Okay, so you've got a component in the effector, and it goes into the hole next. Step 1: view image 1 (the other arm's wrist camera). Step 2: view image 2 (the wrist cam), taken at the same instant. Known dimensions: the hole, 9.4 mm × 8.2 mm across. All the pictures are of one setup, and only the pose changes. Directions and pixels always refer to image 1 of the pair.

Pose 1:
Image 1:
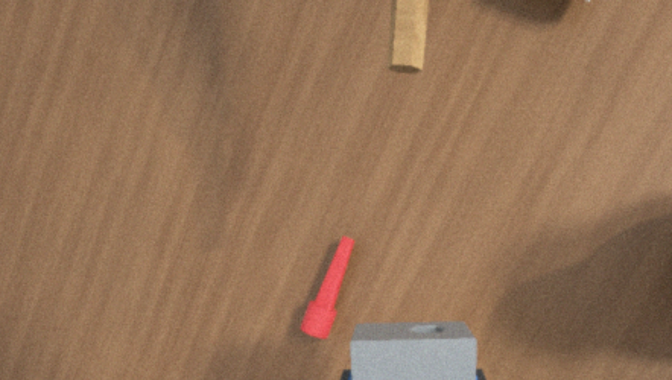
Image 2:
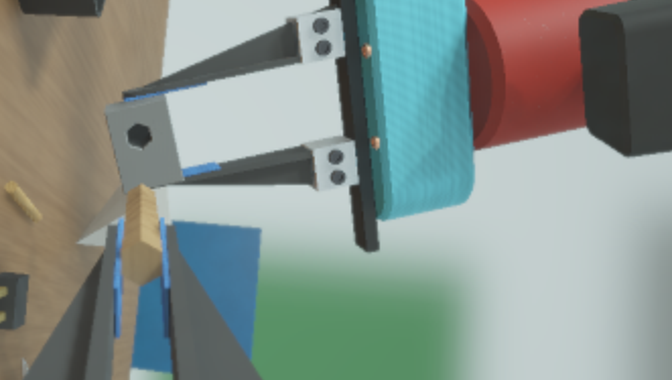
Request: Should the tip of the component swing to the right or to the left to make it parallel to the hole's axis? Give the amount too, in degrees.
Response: Right, 6°
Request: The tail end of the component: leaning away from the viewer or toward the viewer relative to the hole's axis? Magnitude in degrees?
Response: 0°
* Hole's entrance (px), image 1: (427, 328)
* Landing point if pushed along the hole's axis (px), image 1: (408, 328)

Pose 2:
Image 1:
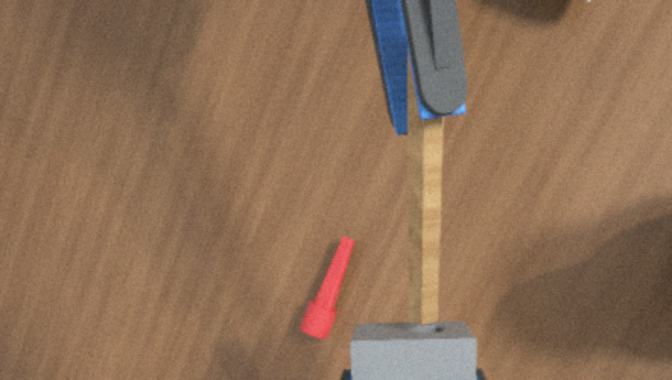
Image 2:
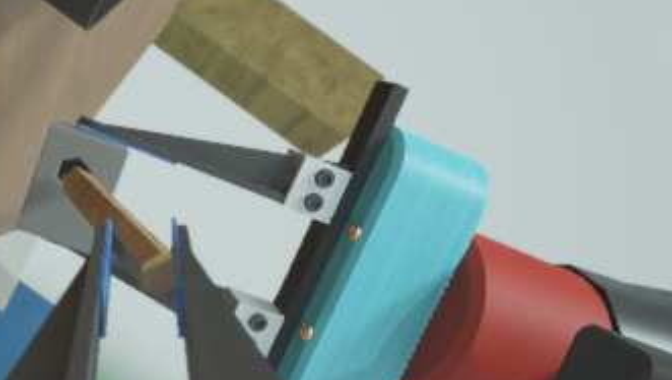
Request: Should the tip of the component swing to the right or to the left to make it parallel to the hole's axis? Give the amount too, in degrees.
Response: Right, 1°
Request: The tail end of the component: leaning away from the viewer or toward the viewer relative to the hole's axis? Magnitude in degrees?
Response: Toward, 15°
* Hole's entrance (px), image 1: (427, 328)
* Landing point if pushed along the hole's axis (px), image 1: (423, 330)

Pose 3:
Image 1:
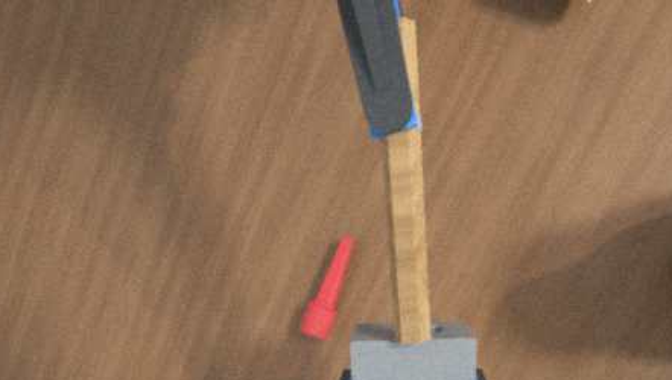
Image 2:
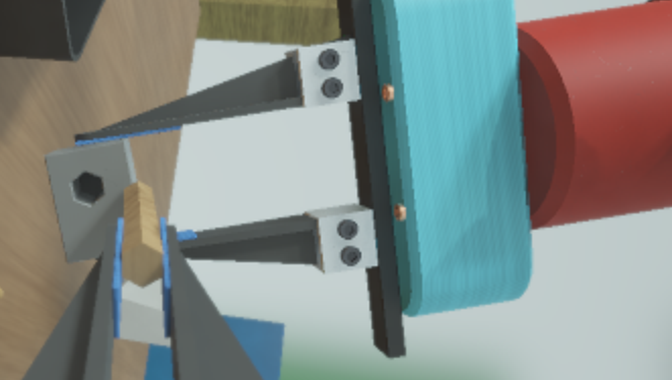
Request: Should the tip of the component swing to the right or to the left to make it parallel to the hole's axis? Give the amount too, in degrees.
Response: Left, 3°
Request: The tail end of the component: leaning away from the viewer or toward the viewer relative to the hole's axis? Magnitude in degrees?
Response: Toward, 3°
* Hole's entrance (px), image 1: (427, 328)
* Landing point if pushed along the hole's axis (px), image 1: (413, 340)

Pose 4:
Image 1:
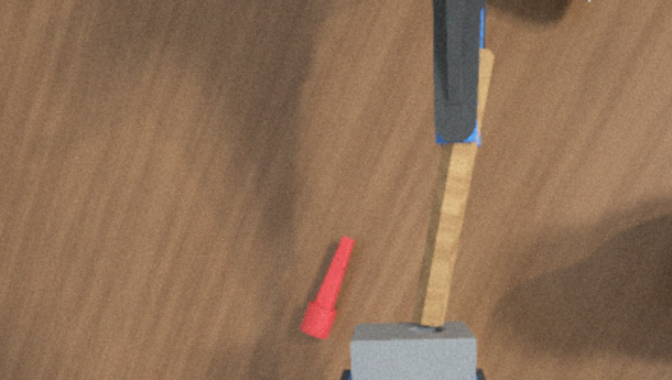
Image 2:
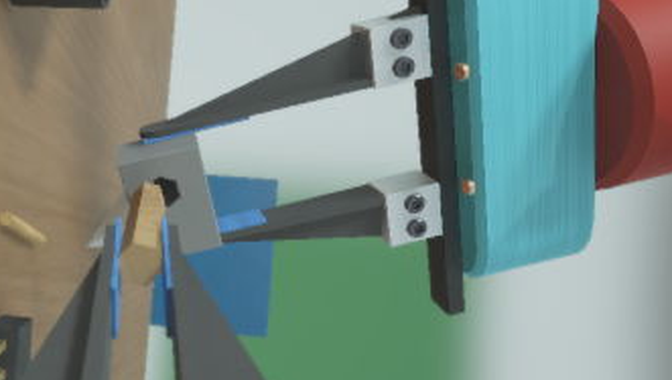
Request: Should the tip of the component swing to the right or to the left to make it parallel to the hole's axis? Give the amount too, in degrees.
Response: Right, 10°
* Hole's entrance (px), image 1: (427, 328)
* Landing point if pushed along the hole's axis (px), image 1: (427, 326)

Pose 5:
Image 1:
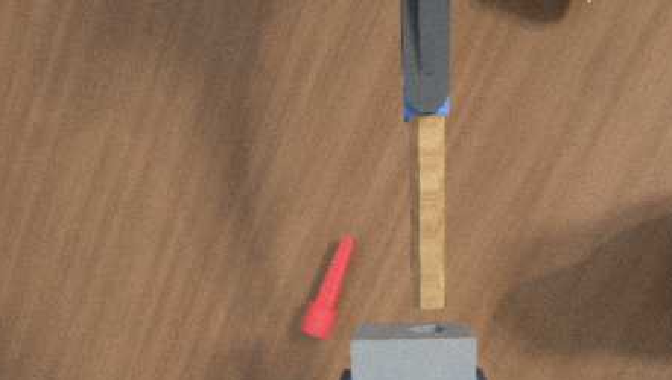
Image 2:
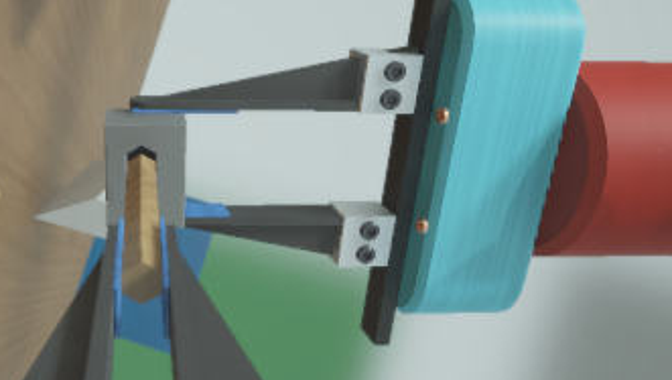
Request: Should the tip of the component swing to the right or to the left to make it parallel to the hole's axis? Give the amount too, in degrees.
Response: 0°
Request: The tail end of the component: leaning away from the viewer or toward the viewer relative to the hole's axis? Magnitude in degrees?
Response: 0°
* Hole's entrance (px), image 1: (427, 328)
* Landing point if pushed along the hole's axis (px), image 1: (427, 328)
